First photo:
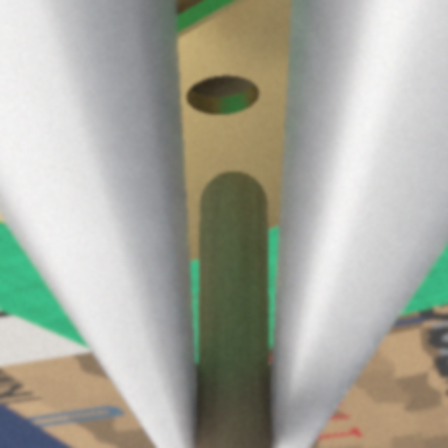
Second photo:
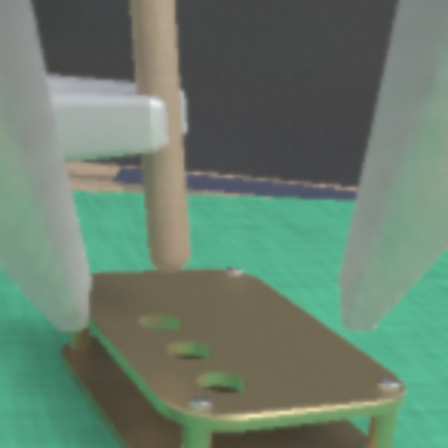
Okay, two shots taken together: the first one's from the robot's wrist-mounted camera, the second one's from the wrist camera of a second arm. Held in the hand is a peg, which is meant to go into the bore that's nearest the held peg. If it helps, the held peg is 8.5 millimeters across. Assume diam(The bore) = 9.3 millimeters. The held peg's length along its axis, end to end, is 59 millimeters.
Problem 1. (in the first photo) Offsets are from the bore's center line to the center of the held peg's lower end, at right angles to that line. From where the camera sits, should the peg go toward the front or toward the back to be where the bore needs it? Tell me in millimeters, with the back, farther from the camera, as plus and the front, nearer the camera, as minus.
-1.1 mm
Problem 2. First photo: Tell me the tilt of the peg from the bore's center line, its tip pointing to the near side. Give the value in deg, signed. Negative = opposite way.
-8
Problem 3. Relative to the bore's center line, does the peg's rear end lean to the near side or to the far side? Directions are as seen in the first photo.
Near side
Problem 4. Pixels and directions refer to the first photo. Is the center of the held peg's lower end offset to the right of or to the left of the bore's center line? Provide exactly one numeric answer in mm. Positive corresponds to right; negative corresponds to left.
0.6
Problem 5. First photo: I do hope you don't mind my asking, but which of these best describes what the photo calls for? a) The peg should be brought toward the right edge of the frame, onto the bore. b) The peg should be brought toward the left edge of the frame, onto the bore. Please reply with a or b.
b
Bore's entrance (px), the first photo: (222, 95)
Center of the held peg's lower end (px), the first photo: (233, 177)
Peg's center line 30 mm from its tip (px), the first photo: (233, 395)
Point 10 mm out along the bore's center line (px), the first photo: (228, 166)
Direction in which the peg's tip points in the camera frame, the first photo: [0.00, -0.91, 0.41]
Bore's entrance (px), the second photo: (160, 322)
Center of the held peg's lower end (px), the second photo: (170, 271)
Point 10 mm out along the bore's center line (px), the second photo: (164, 276)
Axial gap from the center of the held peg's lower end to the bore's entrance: 11.0 mm
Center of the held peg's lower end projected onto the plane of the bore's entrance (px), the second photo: (166, 322)
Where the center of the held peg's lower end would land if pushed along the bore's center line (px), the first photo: (227, 100)
